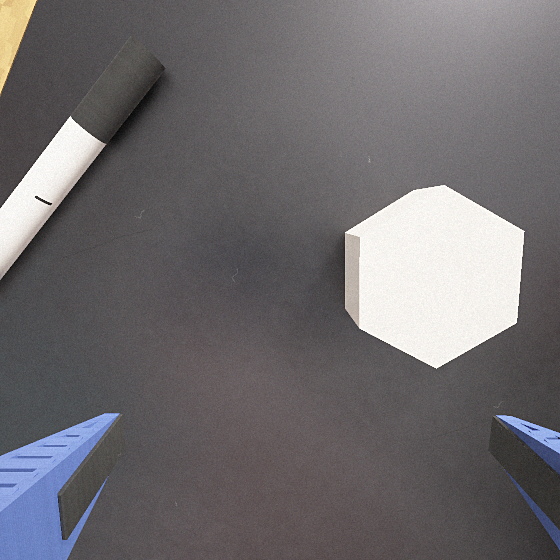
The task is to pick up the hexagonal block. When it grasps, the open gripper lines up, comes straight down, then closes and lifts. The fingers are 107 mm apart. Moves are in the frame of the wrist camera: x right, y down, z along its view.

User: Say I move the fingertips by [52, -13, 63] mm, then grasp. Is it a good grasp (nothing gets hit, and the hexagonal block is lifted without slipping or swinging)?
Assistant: No
